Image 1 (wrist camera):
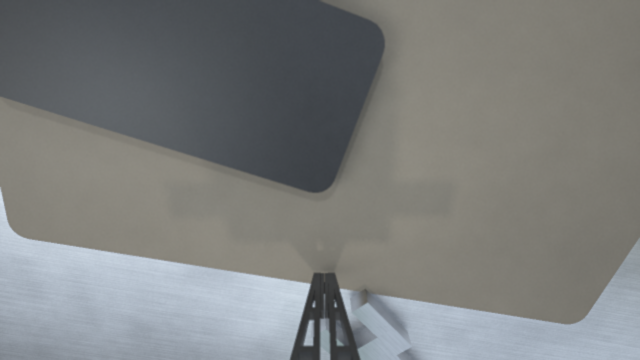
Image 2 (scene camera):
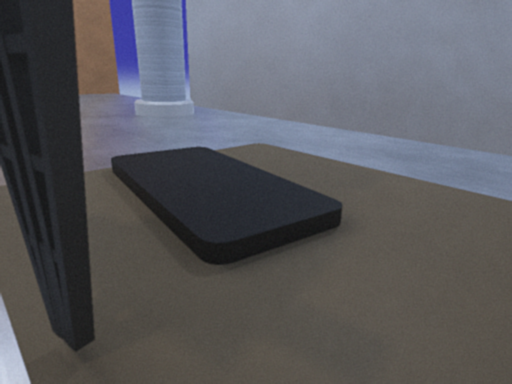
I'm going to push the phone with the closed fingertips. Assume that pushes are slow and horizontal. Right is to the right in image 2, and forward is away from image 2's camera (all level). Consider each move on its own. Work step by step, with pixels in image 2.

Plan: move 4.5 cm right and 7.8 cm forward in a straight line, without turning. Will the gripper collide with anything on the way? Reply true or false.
Path of the gripper's tip: (73, 335) to (257, 212)
Height above the table: 0.5 cm to 0.5 cm
After 4.8 cm, a finger hits the phone at (204, 239).
Answer: true

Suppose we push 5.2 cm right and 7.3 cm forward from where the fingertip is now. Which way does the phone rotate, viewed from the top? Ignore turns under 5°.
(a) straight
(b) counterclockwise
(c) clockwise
Center of mass: (205, 183)
Path: (73, 335) to (274, 216)
Looking along the push, its line passes 5.7 cm right of the center of mass.
Pushing on the right turns it counterclockwise.
Answer: b

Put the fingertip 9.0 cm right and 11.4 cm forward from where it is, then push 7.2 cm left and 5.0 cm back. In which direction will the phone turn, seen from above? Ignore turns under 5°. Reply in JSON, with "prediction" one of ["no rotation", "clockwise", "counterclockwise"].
Center of mass: (205, 183)
Path: (337, 188) to (193, 224)
Looking along the push, its line passes 4.6 cm left of the center of mass.
Pushing on the left turns it clockwise.
Answer: {"prediction": "clockwise"}
